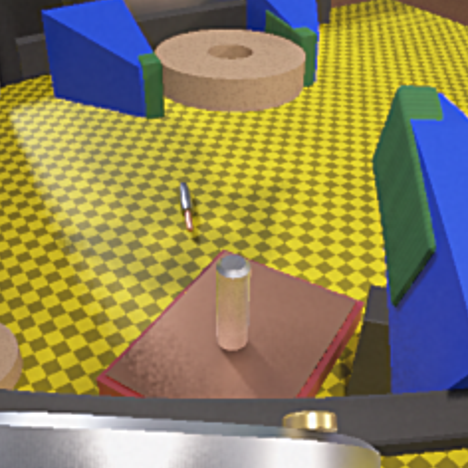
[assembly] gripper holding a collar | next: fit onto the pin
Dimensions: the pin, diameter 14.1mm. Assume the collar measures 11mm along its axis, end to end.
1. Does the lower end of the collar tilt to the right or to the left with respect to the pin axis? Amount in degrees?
left, 1 deg
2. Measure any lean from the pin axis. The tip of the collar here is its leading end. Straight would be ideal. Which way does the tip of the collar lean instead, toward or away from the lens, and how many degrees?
Toward the lens, 2°
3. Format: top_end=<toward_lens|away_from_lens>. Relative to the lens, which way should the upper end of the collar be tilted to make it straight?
top_end=toward_lens
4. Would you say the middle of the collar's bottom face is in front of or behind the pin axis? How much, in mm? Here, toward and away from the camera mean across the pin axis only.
in front, 1 mm
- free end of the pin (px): [233, 262]
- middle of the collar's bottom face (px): [229, 82]
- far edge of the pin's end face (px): [233, 254]
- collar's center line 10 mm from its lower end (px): [230, 53]
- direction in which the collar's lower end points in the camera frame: [-0.01, 0.86, 0.51]
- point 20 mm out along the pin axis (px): [233, 223]
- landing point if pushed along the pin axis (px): [228, 264]
